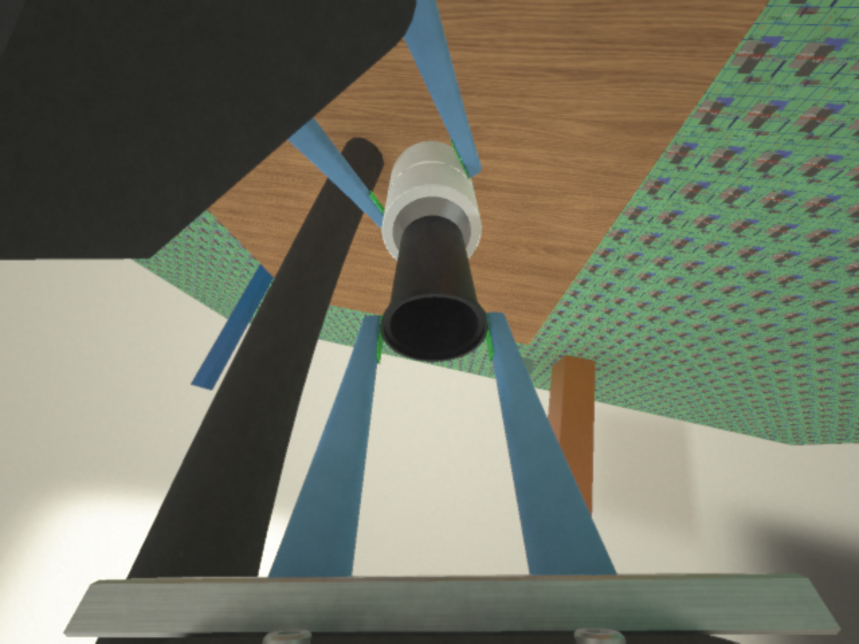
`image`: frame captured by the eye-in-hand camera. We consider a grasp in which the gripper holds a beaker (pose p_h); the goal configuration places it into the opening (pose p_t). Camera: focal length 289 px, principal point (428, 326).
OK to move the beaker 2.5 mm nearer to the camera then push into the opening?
Yes. It's already straight, so go ahead.
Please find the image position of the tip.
(432, 244)
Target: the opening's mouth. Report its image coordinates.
(431, 235)
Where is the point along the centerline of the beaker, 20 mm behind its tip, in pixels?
(433, 279)
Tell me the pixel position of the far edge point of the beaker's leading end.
(432, 269)
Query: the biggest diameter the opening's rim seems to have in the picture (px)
79
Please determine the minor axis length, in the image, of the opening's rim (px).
70
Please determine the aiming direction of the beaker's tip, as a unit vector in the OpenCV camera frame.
[0.00, -0.77, 0.64]
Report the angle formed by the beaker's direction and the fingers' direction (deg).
0
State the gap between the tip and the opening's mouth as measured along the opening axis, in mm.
2.7
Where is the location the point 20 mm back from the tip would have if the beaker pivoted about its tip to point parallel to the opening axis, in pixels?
(433, 279)
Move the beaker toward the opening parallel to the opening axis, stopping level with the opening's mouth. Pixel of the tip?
(432, 240)
